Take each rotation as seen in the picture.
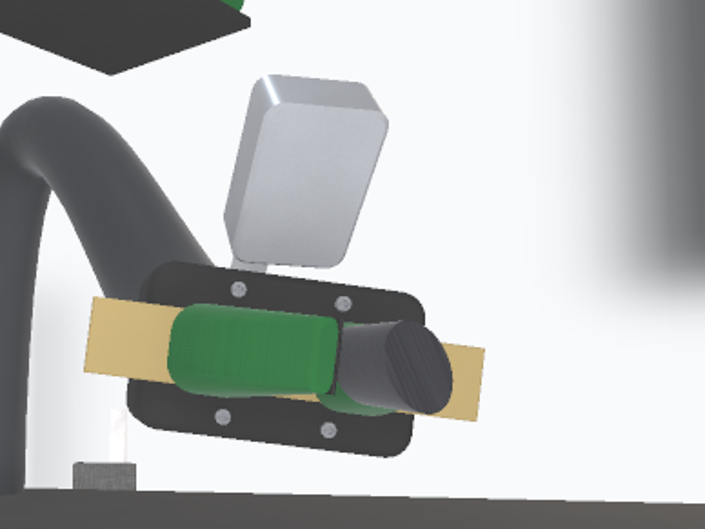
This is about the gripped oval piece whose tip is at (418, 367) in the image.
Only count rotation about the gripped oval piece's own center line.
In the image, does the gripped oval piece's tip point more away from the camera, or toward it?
Toward

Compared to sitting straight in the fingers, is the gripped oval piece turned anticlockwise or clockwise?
Anticlockwise
